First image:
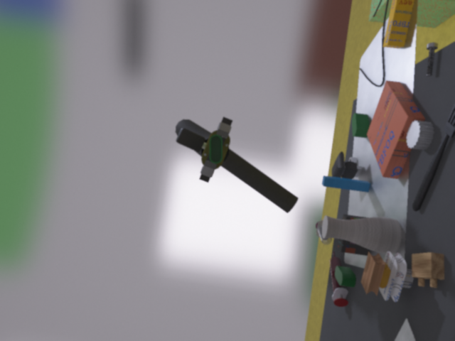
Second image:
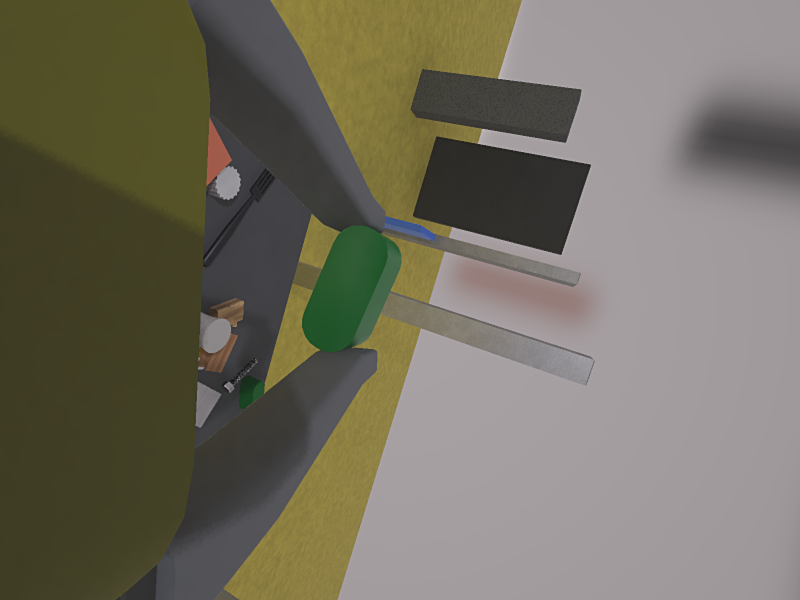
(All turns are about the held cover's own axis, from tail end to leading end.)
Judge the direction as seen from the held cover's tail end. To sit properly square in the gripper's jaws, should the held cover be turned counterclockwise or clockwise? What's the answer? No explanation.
Counterclockwise
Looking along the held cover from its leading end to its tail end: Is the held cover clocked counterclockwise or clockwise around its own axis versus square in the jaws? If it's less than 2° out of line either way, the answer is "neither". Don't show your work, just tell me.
Counterclockwise
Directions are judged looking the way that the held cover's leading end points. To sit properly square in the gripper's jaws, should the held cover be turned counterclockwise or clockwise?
Counterclockwise
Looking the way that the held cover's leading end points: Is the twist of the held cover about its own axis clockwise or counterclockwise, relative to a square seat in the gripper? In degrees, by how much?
Clockwise, 21°
